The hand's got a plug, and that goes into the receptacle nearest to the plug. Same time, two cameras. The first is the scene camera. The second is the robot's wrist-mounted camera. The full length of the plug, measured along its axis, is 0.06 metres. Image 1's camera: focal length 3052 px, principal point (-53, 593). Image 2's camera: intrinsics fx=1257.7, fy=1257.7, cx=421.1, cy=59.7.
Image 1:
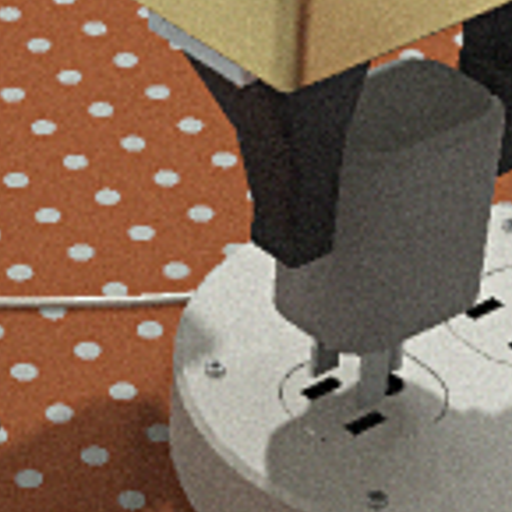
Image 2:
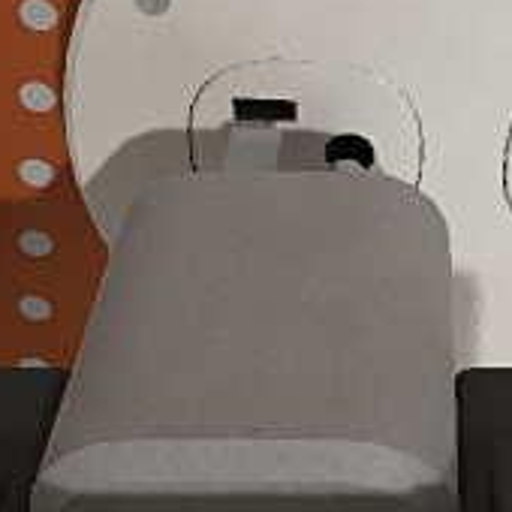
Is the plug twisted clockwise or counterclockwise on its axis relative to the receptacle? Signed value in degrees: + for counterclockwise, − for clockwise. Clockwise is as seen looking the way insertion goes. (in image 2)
2
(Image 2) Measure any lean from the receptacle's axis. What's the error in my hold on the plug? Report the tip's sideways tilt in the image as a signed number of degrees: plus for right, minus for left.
-2°
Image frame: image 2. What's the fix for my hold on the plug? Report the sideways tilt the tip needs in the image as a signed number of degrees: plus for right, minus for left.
2°
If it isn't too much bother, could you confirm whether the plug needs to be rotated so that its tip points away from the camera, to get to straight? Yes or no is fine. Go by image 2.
No
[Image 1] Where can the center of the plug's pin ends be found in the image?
(366, 378)
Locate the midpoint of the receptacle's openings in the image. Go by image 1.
(363, 395)
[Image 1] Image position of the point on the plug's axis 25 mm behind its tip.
(379, 268)
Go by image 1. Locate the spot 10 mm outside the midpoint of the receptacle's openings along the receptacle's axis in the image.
(368, 354)
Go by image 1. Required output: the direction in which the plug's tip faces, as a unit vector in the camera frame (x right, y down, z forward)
[-0.01, 0.76, 0.65]
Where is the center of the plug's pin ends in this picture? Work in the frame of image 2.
(301, 172)
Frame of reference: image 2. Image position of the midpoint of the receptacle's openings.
(305, 151)
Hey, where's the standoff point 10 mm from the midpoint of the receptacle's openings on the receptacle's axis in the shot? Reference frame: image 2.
(295, 199)
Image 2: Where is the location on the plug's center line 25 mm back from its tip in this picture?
(282, 303)
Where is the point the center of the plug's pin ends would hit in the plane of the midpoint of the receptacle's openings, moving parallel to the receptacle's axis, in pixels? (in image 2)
(305, 152)
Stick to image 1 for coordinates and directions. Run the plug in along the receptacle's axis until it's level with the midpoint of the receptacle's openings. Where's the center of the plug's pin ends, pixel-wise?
(364, 395)
